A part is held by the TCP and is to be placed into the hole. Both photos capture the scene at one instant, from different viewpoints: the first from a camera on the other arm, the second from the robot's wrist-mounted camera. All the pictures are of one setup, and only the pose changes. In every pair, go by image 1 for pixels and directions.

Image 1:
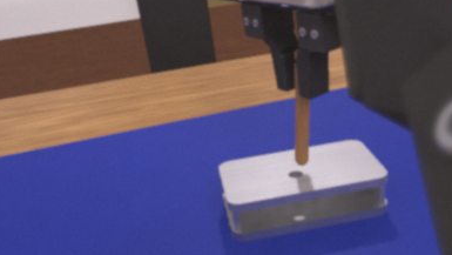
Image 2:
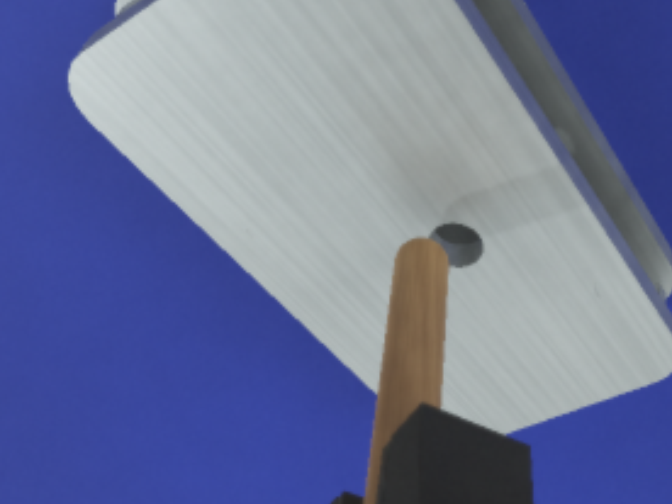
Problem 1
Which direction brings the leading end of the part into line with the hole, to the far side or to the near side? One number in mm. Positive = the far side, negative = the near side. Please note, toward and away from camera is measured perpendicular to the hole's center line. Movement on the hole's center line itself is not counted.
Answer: -3.1

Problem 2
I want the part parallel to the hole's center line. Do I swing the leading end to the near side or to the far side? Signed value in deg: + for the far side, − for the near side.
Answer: -6

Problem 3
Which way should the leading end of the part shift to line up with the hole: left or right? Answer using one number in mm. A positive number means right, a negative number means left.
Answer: -3.8

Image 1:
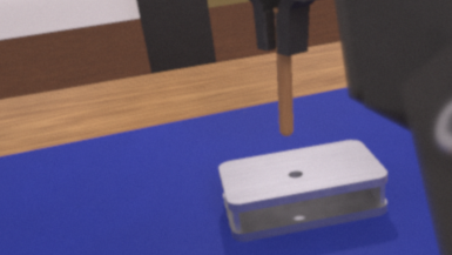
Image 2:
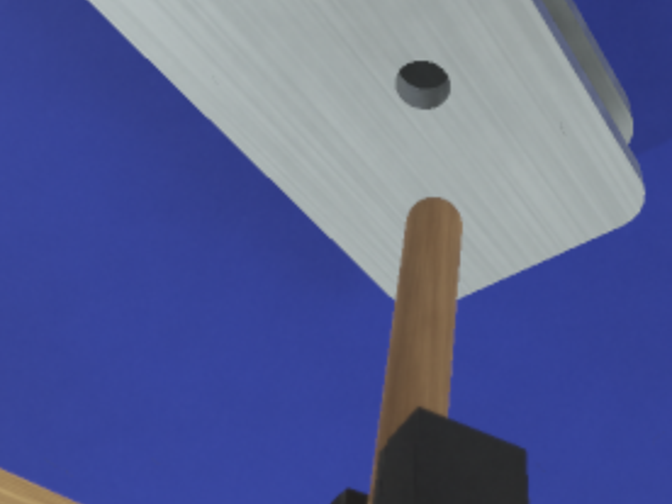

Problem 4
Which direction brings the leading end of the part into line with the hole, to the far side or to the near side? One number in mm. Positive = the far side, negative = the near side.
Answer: 1.2

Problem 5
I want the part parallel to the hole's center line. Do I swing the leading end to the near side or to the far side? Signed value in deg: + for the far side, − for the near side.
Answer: 2

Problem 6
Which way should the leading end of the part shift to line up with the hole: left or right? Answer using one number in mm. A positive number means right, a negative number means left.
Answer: 3.1

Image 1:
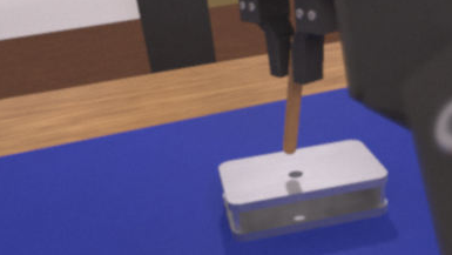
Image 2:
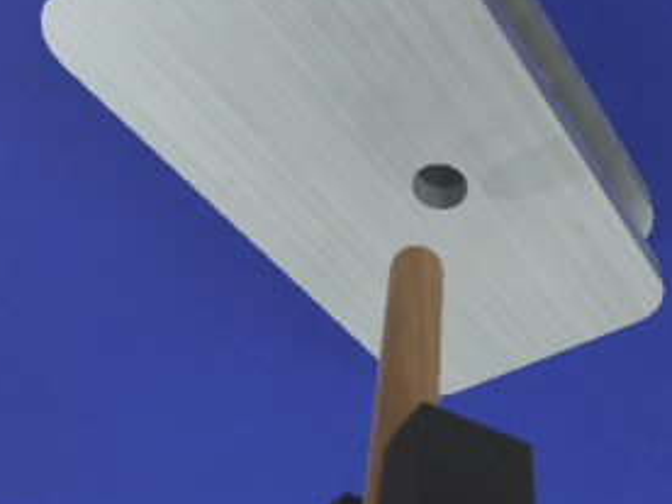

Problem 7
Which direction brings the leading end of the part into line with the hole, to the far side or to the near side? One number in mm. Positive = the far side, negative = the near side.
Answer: -4.0

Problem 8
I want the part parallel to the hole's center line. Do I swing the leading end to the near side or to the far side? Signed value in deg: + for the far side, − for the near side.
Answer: -5

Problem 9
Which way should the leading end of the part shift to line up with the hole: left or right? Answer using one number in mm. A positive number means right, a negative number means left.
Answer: 2.6
